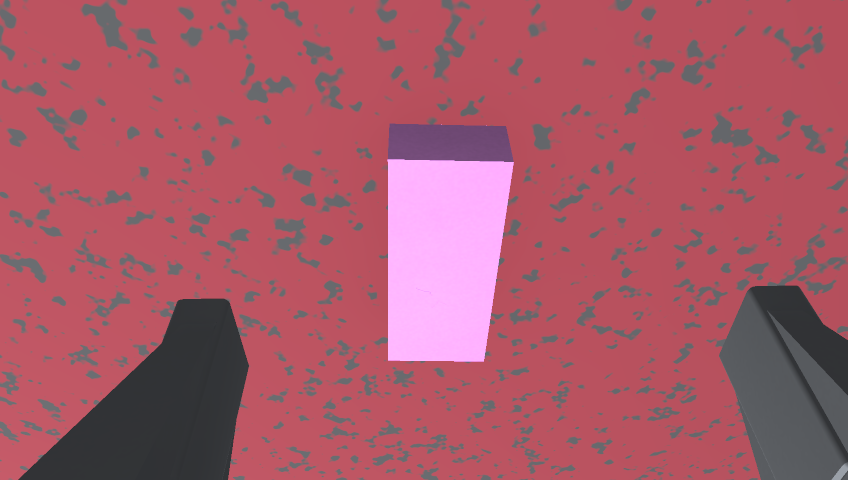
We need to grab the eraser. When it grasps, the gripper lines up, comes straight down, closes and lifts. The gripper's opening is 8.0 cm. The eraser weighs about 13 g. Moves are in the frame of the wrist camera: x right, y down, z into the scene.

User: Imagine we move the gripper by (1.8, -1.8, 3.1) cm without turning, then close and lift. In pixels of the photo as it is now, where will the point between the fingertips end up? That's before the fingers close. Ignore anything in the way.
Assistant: (559, 221)

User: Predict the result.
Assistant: It's held firmly, and lifts cleanly.

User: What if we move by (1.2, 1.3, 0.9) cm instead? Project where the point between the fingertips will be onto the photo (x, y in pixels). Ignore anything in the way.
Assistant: (550, 396)

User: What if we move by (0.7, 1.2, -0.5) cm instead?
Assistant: (531, 410)
